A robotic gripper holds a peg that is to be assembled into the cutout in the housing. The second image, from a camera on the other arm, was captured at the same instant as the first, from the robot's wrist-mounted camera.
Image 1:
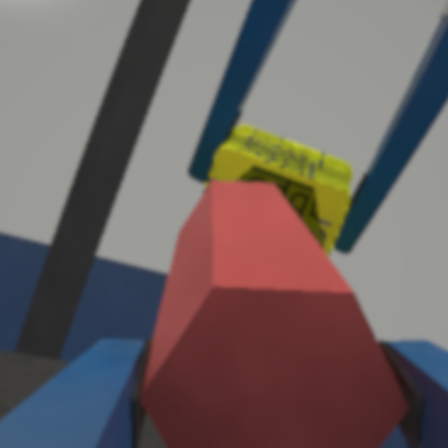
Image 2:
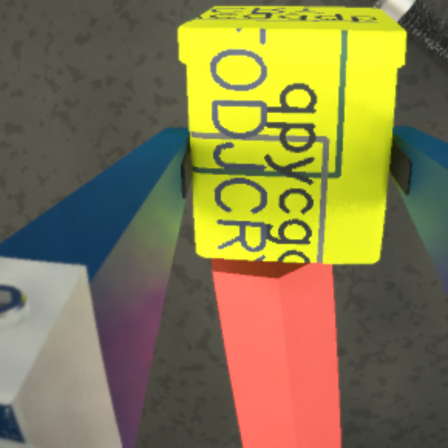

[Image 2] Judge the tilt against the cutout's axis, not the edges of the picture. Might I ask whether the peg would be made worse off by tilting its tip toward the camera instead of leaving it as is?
No

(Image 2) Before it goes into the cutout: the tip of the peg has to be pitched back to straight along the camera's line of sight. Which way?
Toward the lens

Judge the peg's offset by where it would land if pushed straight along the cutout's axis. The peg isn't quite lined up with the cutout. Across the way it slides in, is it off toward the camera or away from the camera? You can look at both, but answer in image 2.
away

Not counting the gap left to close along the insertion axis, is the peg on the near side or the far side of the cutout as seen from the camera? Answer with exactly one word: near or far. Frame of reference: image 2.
far

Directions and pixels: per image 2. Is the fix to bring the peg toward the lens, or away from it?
Toward the lens, 3.1 mm.

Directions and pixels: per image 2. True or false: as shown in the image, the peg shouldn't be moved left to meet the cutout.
True

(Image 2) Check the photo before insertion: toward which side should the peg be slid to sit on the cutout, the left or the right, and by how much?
The right, 6.1 mm

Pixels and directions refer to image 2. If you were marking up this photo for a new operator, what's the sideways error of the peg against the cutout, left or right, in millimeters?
Left, 6.1 mm

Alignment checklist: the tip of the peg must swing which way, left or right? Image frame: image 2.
right

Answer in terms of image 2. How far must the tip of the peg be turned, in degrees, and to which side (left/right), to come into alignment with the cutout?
6.3 degrees, right

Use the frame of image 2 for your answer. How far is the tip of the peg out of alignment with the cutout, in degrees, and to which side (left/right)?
6.3 degrees, left
